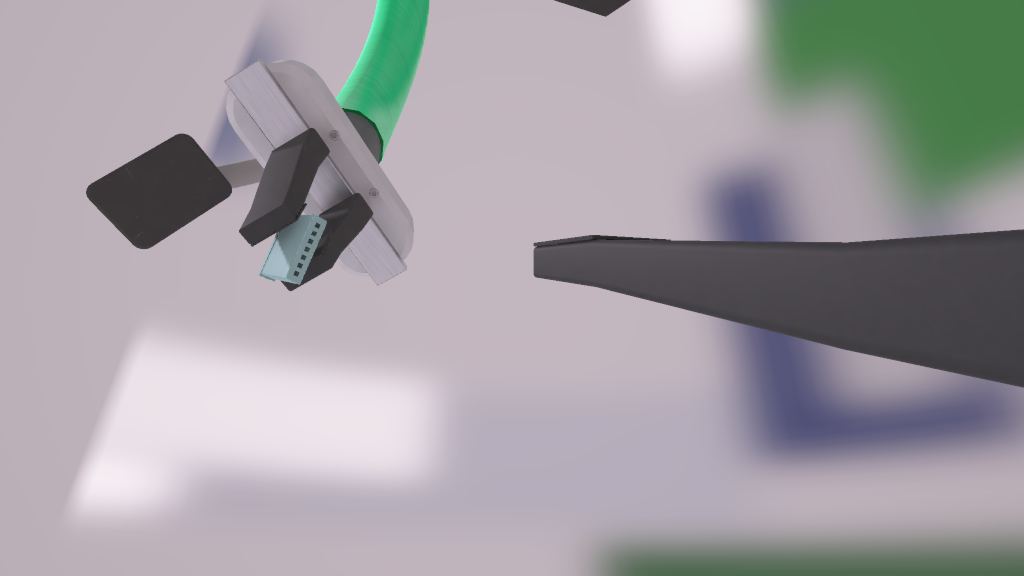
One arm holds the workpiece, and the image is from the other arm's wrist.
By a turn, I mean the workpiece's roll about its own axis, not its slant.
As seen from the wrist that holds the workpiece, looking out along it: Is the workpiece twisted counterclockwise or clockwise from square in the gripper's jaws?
Clockwise
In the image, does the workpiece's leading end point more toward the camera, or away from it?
Toward
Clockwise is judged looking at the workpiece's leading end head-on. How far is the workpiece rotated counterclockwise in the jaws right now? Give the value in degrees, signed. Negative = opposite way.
28
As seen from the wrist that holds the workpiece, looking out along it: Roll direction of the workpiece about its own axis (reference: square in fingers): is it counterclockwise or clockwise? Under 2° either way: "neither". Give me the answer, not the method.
Clockwise
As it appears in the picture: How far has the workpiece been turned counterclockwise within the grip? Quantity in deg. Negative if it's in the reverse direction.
28
